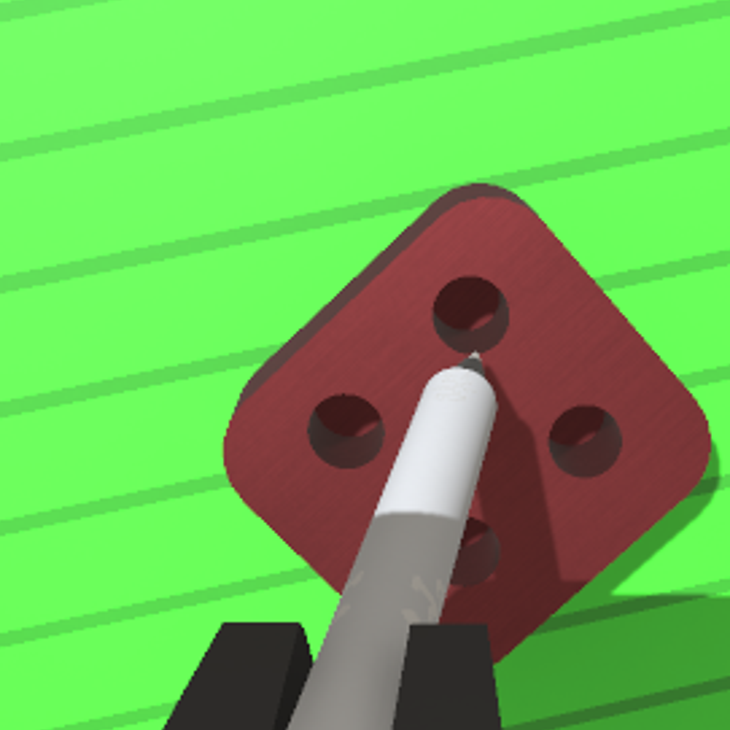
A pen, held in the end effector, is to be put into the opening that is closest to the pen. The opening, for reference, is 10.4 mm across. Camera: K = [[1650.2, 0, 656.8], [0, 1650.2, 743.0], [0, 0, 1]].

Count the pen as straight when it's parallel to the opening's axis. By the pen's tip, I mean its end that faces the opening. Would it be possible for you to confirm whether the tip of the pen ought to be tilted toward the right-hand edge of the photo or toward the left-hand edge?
It ought to be tilted toward the left-hand edge.

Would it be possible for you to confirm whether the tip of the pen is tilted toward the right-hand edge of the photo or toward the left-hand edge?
It is tilted toward the right-hand edge.

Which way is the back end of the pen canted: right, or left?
It's canted left.

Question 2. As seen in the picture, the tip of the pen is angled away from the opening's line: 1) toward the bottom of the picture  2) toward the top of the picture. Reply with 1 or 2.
2

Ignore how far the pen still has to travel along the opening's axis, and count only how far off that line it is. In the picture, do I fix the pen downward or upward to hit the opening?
Fix it upward in the picture.

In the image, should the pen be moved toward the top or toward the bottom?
Top

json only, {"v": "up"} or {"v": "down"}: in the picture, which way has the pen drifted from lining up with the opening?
{"v": "down"}
